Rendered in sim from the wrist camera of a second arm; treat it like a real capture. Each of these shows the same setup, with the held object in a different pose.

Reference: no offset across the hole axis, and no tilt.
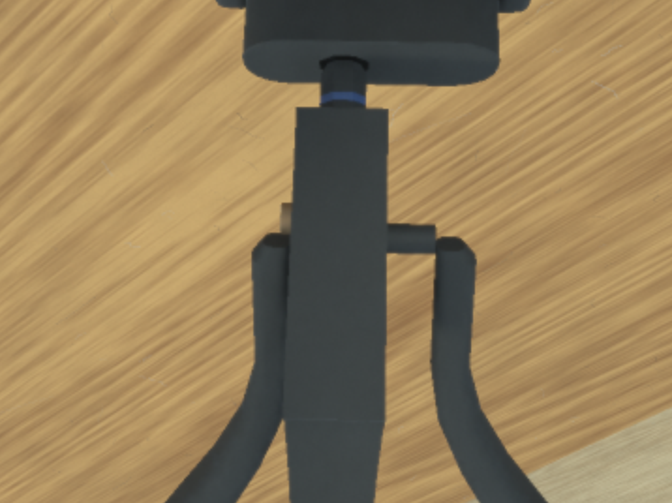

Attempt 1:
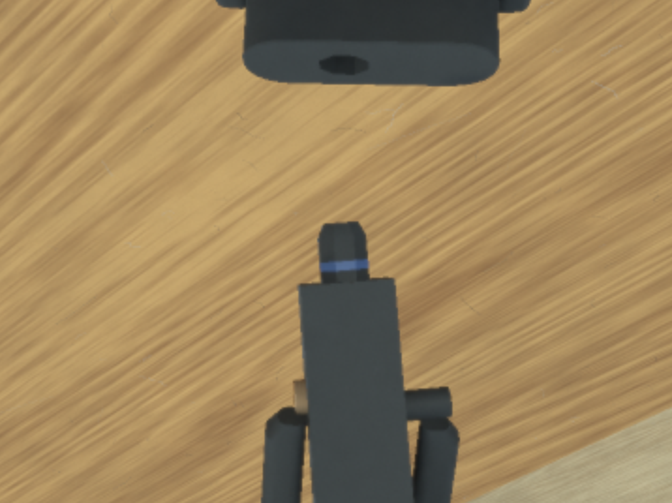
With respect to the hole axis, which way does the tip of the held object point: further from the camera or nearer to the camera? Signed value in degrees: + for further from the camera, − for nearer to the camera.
-14
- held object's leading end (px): x=340, y=222

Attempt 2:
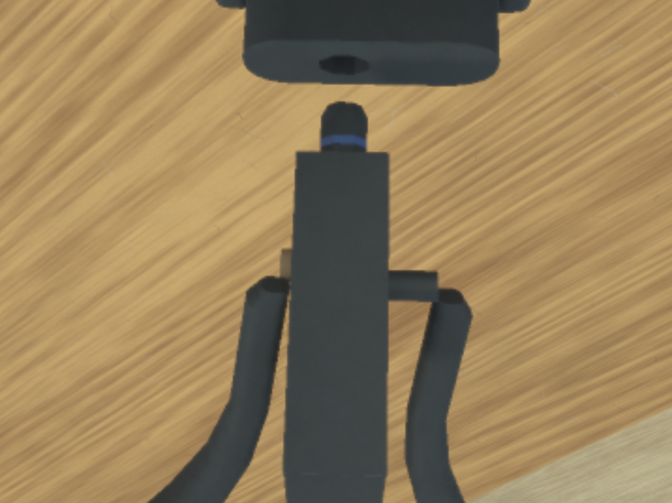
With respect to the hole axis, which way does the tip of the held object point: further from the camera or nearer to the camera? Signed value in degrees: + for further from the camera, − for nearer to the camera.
0
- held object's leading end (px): x=344, y=107

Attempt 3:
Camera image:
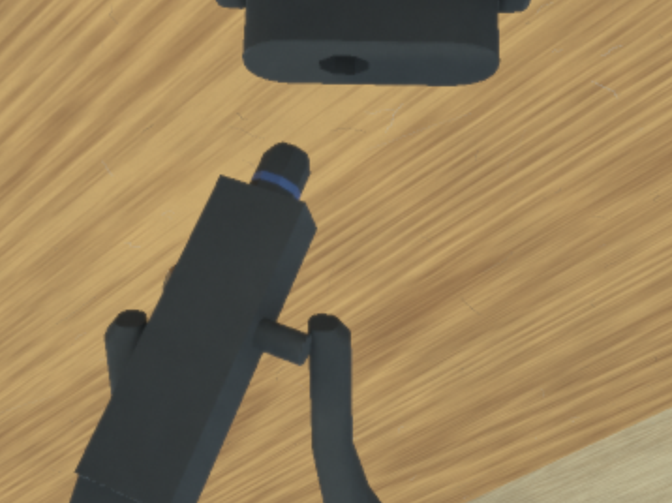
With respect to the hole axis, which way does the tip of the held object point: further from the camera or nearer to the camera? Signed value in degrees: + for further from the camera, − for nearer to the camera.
+4
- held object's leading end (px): x=292, y=151

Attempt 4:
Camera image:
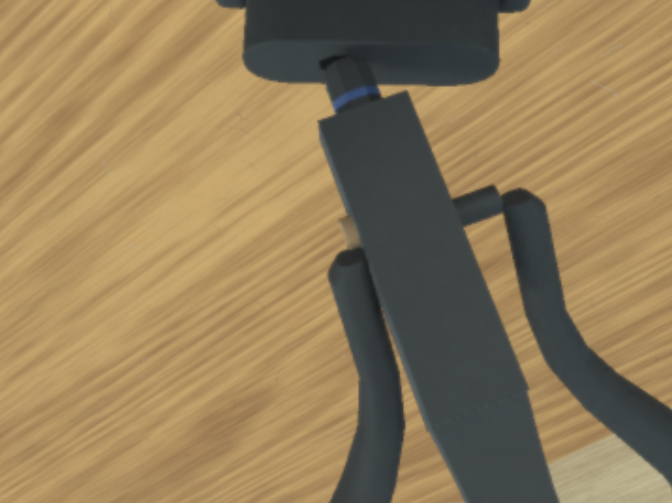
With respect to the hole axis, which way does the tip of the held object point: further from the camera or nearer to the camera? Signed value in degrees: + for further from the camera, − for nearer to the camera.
-1
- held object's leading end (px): x=342, y=64

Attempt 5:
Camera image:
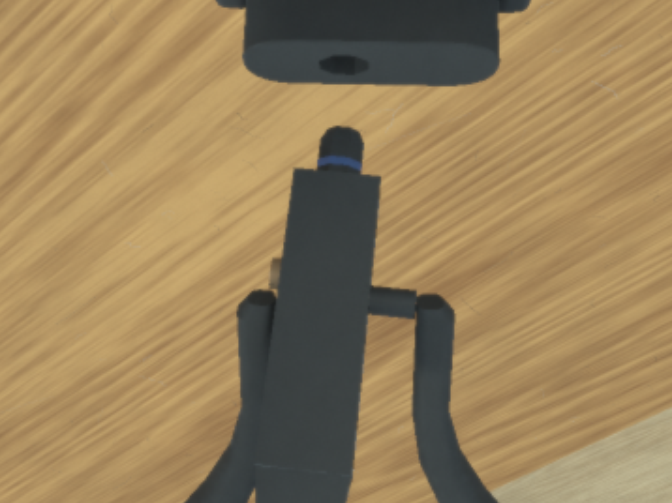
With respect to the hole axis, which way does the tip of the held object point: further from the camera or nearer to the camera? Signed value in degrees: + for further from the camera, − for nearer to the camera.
+3
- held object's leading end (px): x=343, y=132

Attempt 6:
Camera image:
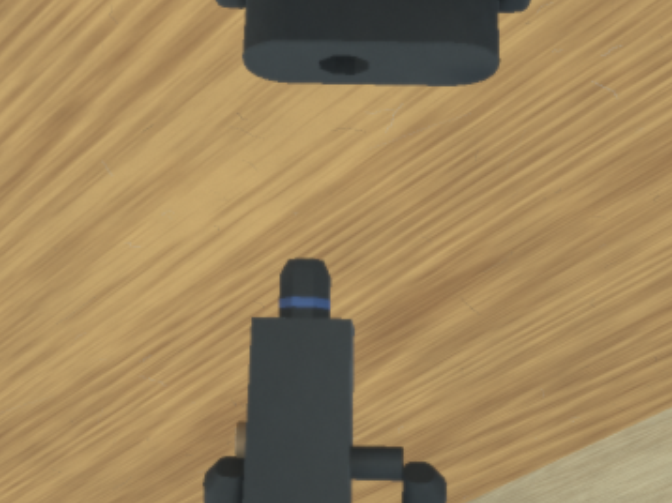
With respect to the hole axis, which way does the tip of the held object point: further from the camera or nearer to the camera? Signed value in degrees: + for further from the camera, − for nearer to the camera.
-2
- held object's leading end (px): x=306, y=261

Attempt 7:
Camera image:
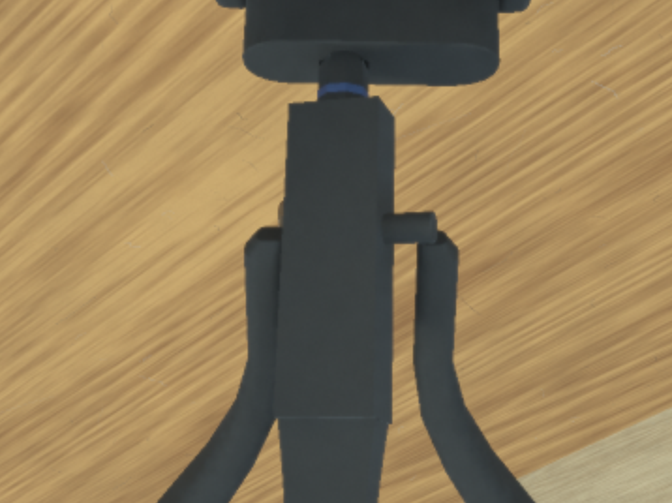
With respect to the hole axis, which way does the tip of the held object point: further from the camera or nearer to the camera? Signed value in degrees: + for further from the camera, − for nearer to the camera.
0
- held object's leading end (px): x=344, y=57
